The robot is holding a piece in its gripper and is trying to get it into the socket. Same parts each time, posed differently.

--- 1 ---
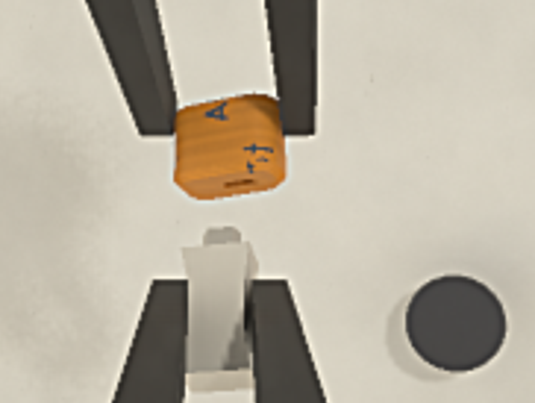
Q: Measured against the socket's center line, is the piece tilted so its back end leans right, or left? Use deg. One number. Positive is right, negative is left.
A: 0
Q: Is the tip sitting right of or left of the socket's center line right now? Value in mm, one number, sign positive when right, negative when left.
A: -3.7
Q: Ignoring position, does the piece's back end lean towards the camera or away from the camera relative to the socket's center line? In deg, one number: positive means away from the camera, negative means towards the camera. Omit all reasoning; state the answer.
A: -6
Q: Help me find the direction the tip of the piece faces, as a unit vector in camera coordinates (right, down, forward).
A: [0.00, -0.90, 0.43]
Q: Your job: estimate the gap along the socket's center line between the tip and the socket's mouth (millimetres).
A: 11.1

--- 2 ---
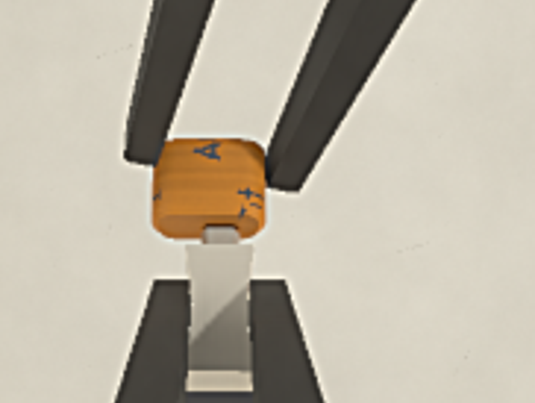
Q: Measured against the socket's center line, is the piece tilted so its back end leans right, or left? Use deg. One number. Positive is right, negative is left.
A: 0
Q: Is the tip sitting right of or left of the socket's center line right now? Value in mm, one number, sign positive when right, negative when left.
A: 0.0
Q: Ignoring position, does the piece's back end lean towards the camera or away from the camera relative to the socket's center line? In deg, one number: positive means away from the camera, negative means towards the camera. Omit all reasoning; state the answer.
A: 0
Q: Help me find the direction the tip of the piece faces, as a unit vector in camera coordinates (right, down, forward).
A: [0.00, -0.90, 0.43]
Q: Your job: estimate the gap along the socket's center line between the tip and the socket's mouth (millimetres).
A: 0.8

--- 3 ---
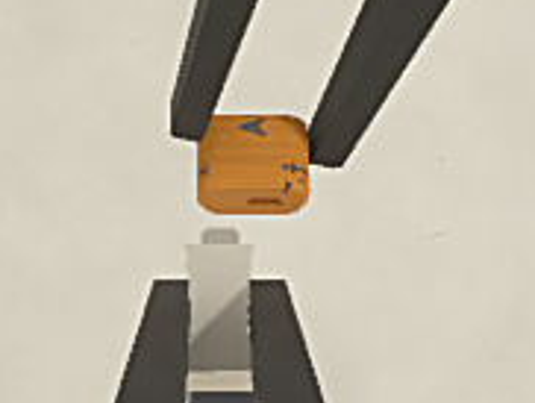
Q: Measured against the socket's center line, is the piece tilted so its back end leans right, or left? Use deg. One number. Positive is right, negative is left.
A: 0
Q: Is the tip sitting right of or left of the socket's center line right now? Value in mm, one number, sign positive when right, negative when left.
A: -8.7
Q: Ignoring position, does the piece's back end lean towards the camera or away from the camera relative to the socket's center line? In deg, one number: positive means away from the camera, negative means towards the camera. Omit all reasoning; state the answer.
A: 0
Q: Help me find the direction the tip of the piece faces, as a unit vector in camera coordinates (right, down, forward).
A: [0.00, -0.90, 0.43]
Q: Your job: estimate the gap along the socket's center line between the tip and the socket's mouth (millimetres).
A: 6.3

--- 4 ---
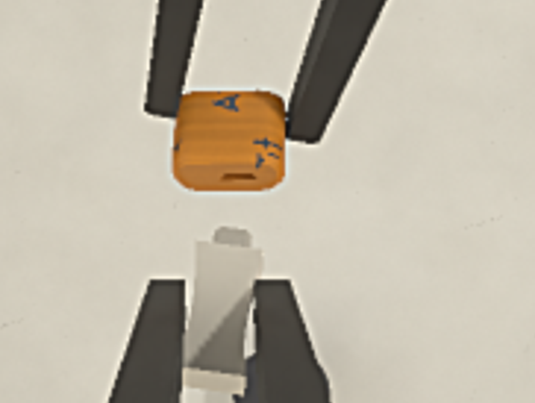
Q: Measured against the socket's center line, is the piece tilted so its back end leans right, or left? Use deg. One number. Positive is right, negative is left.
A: -6
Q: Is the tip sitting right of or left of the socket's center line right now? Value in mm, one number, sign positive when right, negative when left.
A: -0.6
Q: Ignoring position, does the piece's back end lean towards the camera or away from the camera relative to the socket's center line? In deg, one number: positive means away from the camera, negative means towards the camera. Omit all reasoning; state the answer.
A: 0
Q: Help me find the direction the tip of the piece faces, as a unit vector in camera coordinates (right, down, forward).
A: [0.15, -0.90, 0.42]
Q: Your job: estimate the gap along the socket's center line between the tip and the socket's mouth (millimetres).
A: 11.2

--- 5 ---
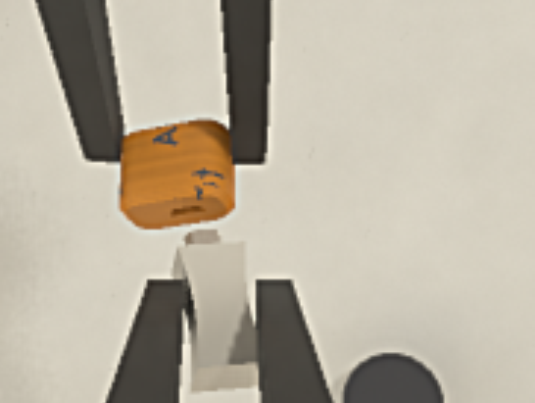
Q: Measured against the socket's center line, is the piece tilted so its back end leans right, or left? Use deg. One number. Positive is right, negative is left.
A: 9
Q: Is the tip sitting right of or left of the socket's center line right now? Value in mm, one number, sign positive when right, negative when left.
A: 3.2
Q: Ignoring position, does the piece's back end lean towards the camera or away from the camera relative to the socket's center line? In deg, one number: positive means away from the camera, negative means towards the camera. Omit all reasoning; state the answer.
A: -4
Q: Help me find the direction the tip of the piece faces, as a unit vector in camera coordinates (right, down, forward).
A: [-0.16, -0.86, 0.48]
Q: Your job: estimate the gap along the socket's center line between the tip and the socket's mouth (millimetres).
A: 3.0

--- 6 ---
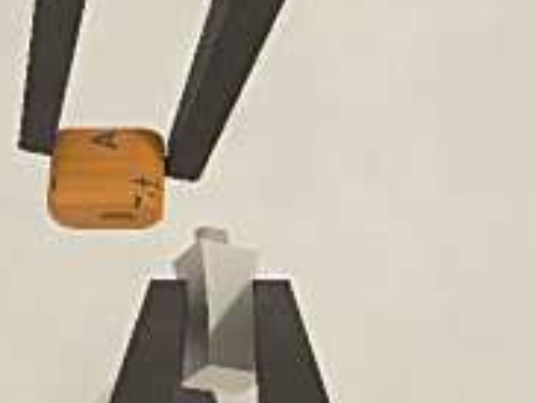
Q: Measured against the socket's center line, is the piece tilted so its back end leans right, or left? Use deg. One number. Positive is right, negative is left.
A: 4
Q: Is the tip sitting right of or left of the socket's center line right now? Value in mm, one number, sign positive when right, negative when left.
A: 18.9
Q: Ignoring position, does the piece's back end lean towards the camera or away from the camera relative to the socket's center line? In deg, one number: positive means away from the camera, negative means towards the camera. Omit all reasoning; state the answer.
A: -1
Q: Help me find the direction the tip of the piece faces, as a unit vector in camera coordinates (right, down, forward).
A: [-0.06, -0.89, 0.45]
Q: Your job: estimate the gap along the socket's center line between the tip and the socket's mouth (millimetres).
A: 1.7

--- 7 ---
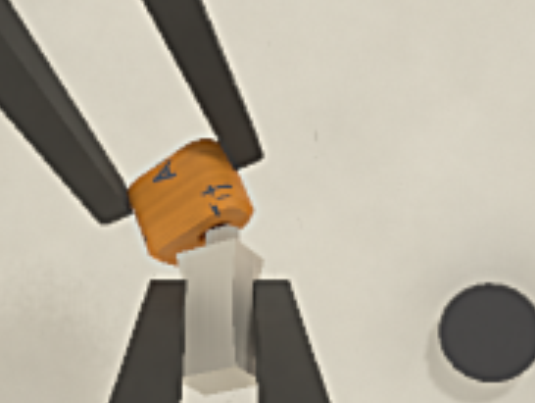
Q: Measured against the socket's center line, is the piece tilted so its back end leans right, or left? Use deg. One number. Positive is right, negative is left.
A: -20
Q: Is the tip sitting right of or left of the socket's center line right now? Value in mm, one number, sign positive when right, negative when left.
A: 1.6
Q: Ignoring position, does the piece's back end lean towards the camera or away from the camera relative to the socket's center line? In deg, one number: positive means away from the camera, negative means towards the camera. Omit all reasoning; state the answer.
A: 0
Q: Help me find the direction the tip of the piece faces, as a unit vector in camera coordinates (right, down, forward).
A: [0.00, -0.90, 0.43]
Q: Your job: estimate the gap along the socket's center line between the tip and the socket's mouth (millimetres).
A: 1.1

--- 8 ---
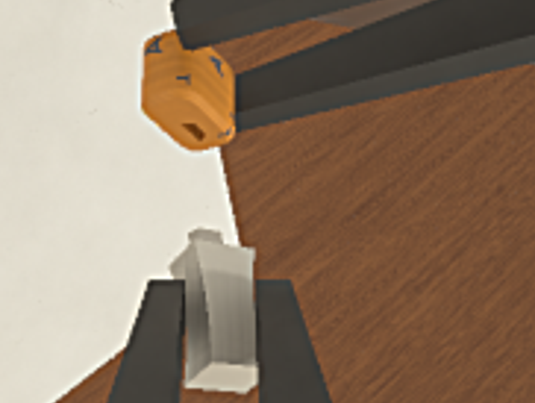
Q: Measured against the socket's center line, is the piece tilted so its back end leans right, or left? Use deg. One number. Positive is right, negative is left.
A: 8
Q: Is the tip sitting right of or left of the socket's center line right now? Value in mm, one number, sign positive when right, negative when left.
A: 2.7
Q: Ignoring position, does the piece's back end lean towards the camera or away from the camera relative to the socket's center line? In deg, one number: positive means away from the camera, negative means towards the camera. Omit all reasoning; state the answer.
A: -4
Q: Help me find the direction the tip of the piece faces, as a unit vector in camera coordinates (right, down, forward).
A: [-0.14, -0.87, 0.48]
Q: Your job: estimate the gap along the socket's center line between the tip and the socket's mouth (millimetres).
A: 24.2
